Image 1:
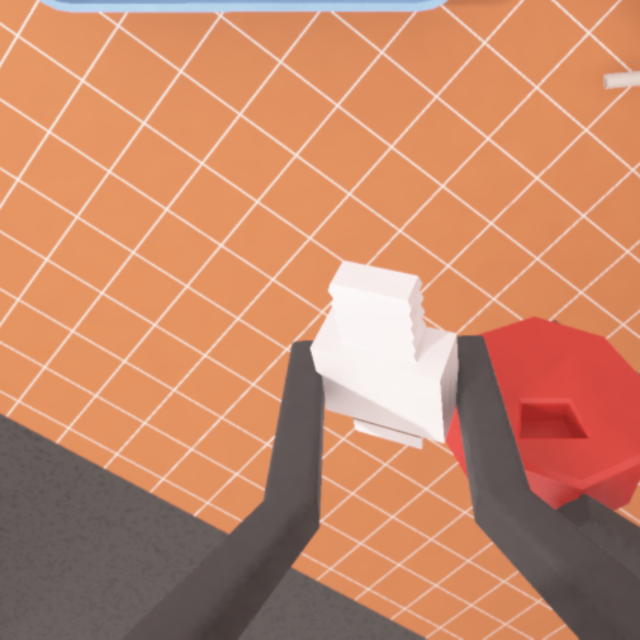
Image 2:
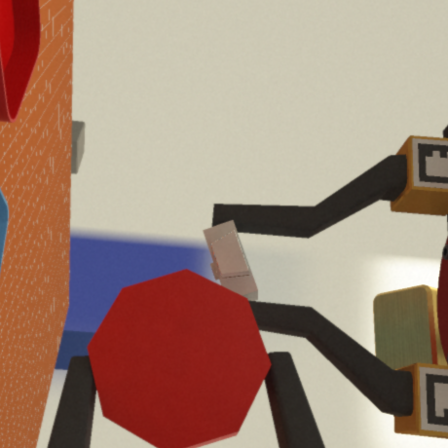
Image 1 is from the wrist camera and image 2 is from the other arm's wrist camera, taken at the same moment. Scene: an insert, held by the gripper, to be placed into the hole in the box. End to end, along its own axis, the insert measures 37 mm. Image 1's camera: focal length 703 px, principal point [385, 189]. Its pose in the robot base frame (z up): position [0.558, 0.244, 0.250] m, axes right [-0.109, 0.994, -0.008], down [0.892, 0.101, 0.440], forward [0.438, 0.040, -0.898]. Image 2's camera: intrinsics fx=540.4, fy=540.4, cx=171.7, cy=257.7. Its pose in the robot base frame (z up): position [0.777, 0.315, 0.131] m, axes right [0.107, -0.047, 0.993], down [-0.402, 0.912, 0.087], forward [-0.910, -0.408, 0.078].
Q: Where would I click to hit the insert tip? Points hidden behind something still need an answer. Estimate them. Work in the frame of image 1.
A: [395, 422]
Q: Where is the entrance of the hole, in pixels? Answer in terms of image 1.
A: [550, 418]
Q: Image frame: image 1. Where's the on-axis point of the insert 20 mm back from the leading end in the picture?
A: [385, 352]
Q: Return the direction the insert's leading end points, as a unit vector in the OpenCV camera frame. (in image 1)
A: [0.09, 0.76, 0.64]
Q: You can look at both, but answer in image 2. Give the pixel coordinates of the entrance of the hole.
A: [209, 360]
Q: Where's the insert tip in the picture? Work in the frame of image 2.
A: [228, 254]
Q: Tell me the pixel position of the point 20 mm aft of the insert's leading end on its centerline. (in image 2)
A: [231, 270]
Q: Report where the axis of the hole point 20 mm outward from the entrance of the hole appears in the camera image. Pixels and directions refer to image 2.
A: [210, 374]
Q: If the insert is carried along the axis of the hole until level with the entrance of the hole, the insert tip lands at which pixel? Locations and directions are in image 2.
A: [229, 251]
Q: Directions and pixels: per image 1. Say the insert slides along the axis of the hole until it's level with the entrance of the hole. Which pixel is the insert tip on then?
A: [394, 431]
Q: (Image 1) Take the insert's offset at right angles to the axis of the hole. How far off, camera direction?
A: 11.4 mm too close to the camera.
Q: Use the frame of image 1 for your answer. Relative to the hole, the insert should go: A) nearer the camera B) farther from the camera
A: B
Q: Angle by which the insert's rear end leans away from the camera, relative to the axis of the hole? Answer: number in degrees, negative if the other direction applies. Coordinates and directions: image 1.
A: -6
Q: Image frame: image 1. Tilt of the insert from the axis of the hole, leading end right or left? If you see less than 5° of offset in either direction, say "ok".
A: Right
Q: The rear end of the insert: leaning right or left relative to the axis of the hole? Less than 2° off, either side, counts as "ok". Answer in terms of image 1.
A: Left
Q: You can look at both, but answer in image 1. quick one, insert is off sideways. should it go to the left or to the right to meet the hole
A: to the right
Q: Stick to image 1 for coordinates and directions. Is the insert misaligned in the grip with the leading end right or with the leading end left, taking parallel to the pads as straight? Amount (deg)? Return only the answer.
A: 5° right
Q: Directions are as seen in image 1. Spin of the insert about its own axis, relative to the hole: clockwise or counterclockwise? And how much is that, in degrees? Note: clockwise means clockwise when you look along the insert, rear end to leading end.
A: 23° clockwise
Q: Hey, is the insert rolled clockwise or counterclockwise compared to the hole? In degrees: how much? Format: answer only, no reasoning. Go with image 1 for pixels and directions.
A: 23° clockwise
